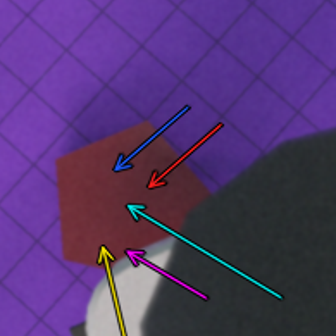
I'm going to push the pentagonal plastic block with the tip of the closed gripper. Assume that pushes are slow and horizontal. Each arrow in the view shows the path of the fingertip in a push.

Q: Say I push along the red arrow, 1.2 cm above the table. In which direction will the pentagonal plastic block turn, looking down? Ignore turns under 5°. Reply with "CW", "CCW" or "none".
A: none
